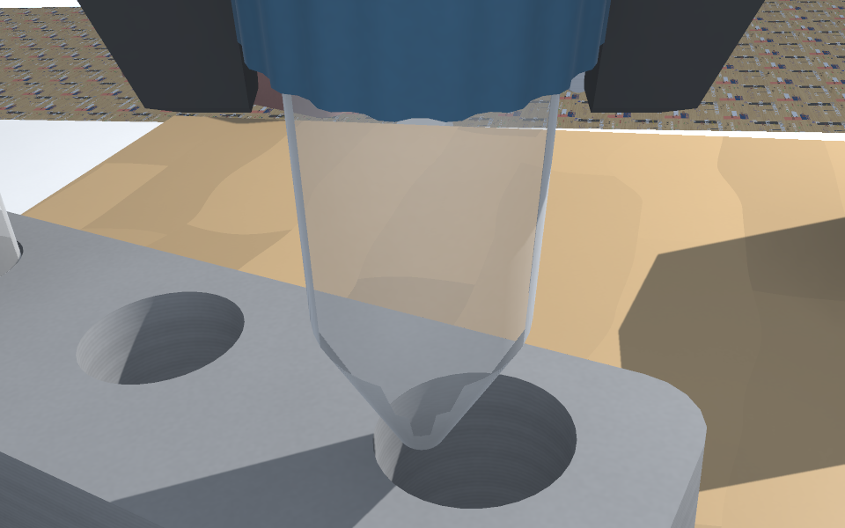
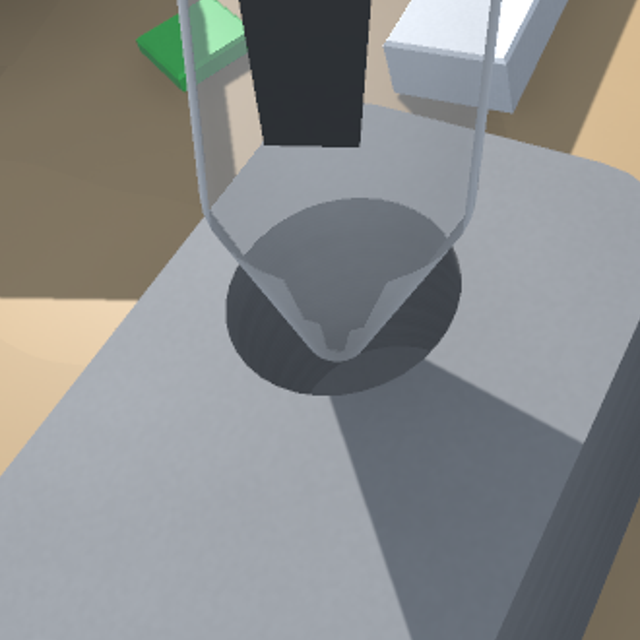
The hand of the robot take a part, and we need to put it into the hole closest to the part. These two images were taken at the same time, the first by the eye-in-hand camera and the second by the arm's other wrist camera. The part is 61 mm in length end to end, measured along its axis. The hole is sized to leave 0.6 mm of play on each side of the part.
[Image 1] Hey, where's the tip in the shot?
(421, 430)

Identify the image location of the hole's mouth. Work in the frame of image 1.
(473, 433)

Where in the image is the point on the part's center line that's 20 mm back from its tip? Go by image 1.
(421, 301)

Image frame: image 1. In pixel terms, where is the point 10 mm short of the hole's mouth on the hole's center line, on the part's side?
(470, 360)

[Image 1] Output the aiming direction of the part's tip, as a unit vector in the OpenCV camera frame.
[0.00, 0.75, 0.66]

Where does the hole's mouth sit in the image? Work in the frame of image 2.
(341, 289)

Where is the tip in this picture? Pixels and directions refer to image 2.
(336, 337)

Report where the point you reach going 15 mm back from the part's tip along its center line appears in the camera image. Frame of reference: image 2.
(337, 220)

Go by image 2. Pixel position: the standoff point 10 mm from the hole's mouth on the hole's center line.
(318, 221)

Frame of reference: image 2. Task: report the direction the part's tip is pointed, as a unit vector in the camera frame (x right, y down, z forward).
[0.00, 0.75, 0.66]

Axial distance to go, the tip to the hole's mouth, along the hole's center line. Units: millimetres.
0.7 mm

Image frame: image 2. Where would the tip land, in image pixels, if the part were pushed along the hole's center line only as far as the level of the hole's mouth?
(338, 341)

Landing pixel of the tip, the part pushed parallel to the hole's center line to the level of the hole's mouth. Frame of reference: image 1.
(421, 435)

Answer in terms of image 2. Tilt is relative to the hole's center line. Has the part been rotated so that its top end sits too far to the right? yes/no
yes

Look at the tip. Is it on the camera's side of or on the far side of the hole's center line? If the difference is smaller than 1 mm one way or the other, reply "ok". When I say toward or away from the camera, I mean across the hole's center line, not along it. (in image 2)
camera's side

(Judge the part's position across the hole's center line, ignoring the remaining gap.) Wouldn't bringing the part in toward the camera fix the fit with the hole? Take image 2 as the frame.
No

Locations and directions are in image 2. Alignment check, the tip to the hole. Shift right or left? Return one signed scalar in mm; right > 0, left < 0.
+1.9
